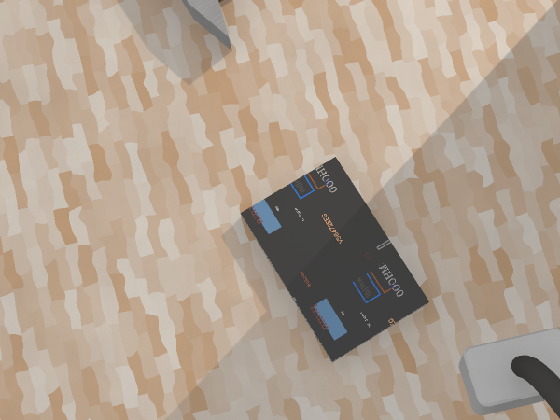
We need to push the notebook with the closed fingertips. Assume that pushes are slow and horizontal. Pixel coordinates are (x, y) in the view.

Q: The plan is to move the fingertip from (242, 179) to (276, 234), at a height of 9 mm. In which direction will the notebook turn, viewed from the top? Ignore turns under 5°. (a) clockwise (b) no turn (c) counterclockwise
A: c

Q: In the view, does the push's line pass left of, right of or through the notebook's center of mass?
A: Left of it

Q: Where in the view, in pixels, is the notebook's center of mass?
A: (333, 258)

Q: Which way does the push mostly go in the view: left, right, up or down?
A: down
